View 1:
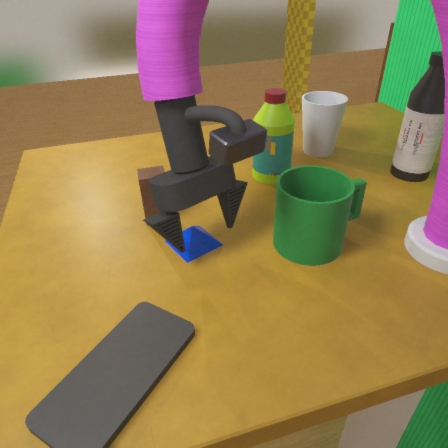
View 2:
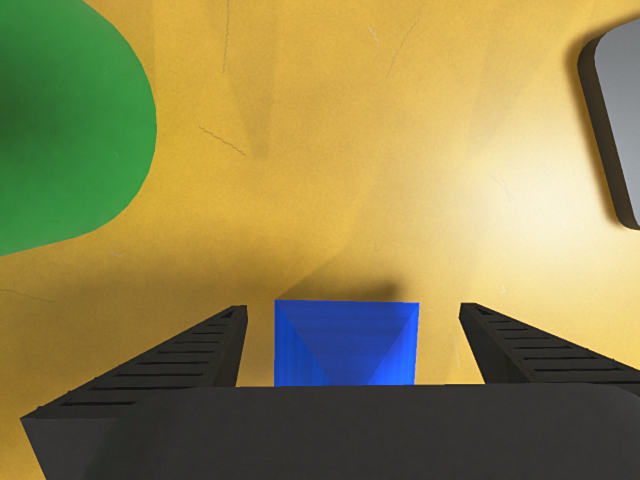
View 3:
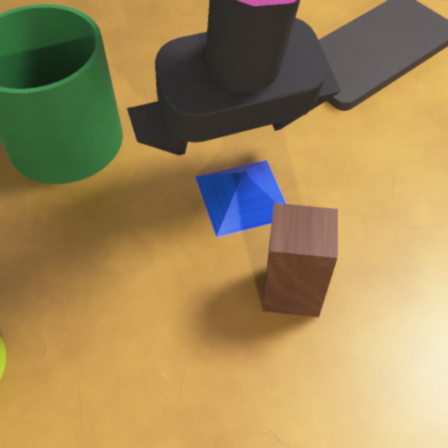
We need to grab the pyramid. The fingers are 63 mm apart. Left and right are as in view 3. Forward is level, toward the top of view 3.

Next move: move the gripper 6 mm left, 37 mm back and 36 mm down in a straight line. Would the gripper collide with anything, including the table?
Yes.
